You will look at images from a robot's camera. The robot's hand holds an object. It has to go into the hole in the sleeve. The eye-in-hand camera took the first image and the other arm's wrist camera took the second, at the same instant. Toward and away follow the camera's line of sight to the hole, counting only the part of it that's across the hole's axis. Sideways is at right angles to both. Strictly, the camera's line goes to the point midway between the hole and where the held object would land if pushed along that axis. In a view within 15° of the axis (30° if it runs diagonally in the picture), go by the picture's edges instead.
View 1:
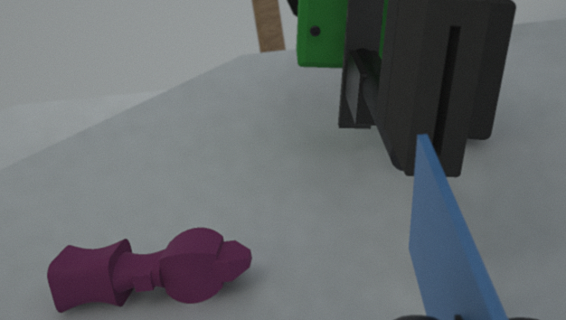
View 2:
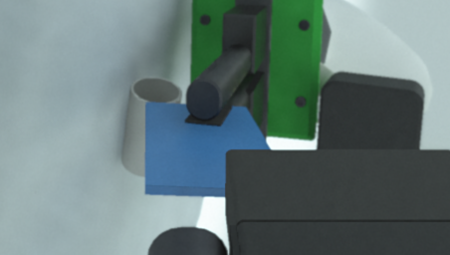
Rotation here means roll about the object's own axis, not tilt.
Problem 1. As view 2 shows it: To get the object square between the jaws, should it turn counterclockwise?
yes
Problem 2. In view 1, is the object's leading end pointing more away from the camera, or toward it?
away
